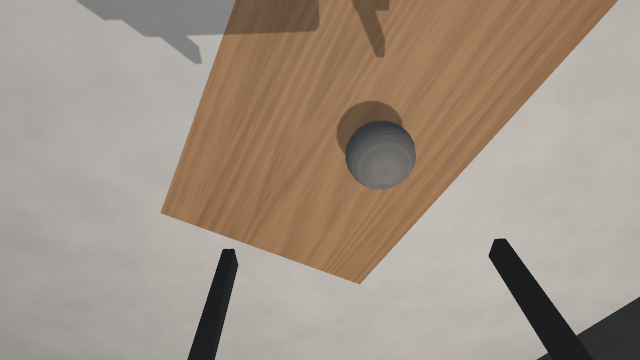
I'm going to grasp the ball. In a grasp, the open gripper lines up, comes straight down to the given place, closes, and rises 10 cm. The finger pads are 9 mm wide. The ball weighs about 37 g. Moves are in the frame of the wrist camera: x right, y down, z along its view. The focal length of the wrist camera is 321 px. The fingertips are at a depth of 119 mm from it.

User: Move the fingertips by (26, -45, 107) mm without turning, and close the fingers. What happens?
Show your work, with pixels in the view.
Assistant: Open fingertips: (313, 155) and (446, 150)
Their height above the table: 26 mm
Way in: clear.
The fingers overlap it by 23 mm from their tips.
Width at the pads: 47 mm
Once gripped, the pads press on it about 10° from head-on.
Weight: about 37 g
Center of mass: (379, 155), 3 mm horizontally from the middle of where it's gripped
The pads can hold that.
Answer: It's held firmly, and lifts cleanly.

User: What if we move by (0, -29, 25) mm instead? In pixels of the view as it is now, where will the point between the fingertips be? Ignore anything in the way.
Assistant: (355, 174)

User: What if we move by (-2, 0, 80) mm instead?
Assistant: (342, 222)

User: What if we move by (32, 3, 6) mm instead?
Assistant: (442, 253)

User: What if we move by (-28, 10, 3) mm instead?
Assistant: (287, 274)
